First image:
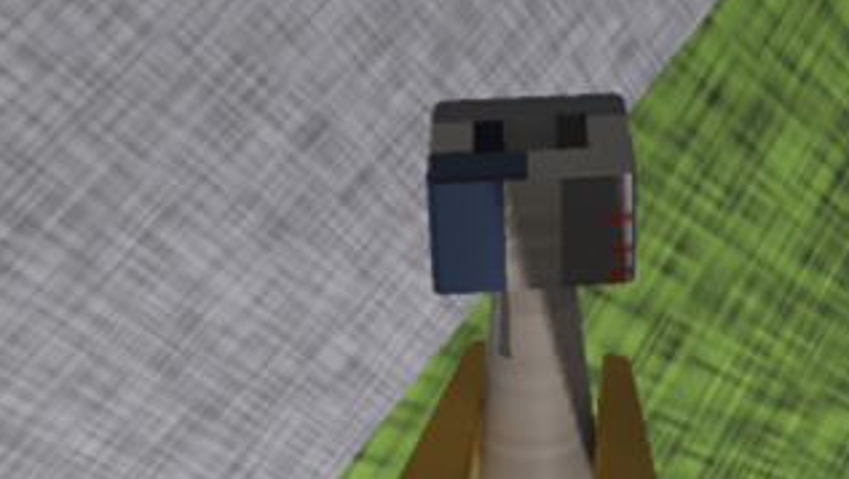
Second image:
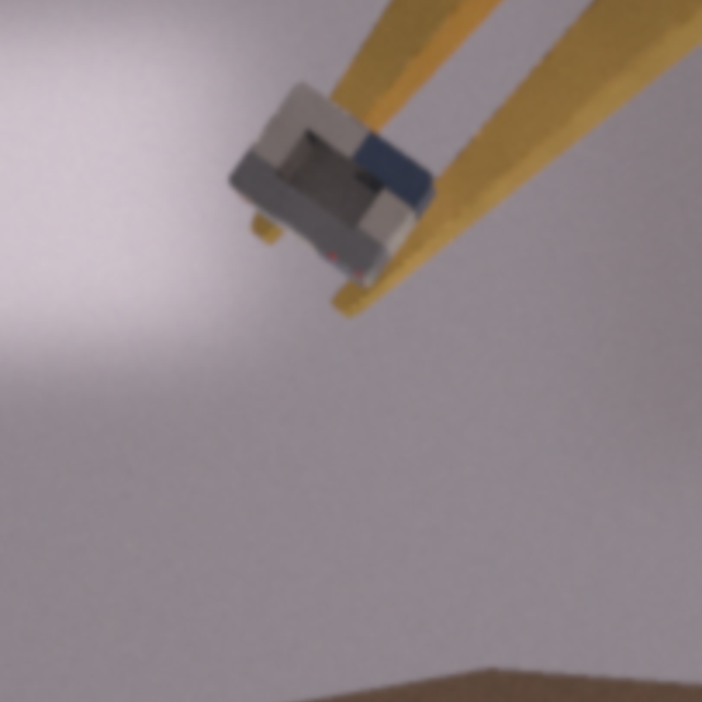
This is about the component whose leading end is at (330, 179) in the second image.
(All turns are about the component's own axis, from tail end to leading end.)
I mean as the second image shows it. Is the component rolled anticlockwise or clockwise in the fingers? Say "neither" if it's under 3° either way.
Anticlockwise
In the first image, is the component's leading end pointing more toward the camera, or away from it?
Toward
